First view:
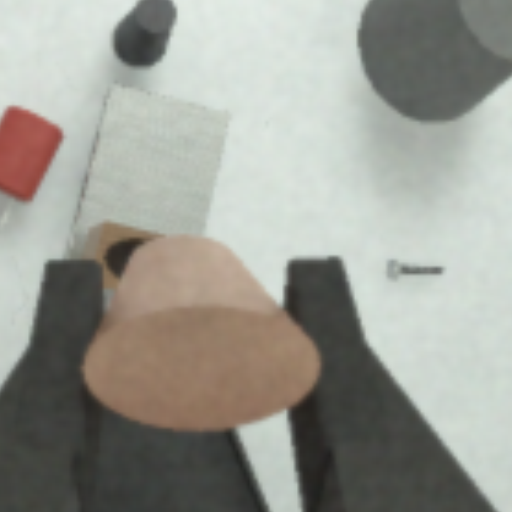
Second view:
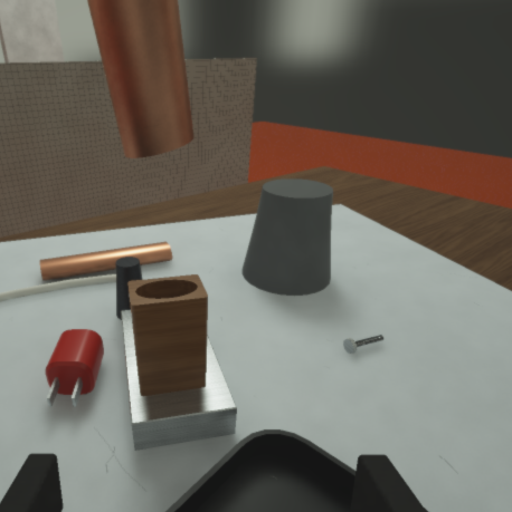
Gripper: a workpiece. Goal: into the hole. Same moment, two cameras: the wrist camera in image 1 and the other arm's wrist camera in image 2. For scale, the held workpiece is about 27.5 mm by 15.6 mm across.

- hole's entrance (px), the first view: (146, 264)
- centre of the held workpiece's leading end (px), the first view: (183, 264)
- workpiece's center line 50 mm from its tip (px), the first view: (188, 292)
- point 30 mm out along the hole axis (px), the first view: (162, 264)
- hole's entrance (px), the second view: (166, 288)
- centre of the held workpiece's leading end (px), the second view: (159, 145)
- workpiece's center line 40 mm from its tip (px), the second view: (136, 13)
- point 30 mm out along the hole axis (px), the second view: (164, 225)
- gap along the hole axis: 61.2 mm
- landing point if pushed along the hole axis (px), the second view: (166, 288)
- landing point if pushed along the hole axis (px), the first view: (146, 263)
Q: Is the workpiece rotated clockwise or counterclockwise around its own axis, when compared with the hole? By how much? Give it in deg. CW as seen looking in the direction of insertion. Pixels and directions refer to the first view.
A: counterclockwise, 14 degrees
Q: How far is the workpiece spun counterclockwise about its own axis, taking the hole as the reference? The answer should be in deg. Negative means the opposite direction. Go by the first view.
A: 14
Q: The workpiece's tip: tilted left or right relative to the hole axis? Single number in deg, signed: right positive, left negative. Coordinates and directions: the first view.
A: 10
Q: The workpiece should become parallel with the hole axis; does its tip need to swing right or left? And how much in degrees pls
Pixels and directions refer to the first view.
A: left, 10 degrees
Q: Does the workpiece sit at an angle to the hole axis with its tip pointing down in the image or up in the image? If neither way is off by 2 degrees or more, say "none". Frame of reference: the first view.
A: up
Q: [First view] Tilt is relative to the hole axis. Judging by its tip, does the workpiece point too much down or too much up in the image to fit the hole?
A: up
